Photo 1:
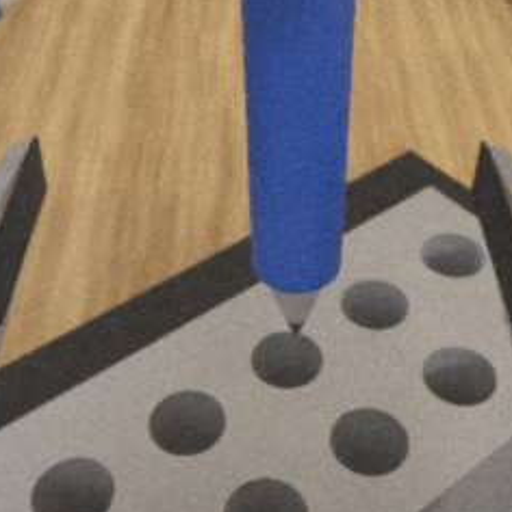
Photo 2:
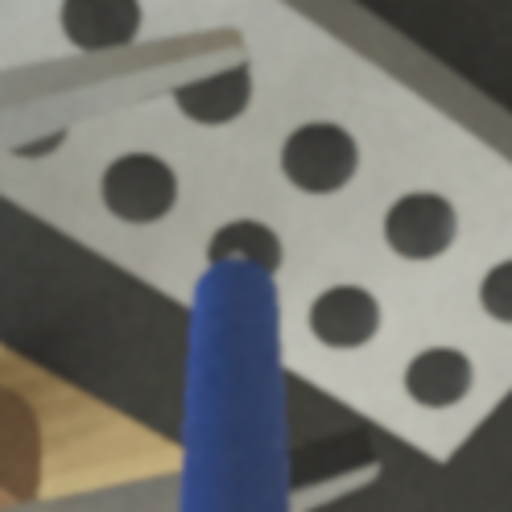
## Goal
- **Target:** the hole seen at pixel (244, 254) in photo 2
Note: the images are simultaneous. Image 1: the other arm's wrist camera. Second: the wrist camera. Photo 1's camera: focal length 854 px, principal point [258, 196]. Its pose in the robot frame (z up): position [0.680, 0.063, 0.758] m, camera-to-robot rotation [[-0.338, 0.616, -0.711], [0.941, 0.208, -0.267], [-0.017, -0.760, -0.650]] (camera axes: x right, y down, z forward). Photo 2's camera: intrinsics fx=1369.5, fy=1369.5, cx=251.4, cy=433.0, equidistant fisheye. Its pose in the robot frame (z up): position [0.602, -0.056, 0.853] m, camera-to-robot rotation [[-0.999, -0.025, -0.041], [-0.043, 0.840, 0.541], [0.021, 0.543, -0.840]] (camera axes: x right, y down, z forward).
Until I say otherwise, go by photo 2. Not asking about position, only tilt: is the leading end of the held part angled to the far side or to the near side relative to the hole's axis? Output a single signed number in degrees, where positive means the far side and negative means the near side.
0

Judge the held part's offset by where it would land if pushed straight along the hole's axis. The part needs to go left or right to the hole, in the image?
Right

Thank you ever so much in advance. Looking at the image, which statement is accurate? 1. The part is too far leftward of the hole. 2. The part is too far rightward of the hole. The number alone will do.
1

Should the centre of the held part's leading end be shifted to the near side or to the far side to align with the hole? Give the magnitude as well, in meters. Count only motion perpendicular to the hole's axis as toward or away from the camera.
Far side, 0.0132 m

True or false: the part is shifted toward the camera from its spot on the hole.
True

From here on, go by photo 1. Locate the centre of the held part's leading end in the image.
[296, 330]

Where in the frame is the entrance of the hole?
[369, 440]

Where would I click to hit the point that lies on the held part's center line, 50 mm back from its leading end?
[297, 57]

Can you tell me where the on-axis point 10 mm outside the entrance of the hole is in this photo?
[373, 406]

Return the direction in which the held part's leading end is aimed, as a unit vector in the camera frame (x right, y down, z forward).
[0.02, 0.75, 0.66]

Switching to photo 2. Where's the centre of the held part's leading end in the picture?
[236, 253]

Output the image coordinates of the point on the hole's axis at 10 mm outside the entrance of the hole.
[245, 278]

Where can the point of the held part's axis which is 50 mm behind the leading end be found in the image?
[235, 418]

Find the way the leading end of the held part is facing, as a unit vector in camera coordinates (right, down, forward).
[-0.01, -0.54, 0.84]

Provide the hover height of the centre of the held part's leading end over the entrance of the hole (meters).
0.0273 m

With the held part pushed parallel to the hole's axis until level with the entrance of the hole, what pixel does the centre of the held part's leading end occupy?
[234, 187]

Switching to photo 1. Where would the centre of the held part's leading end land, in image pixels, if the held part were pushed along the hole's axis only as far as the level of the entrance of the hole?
[294, 430]
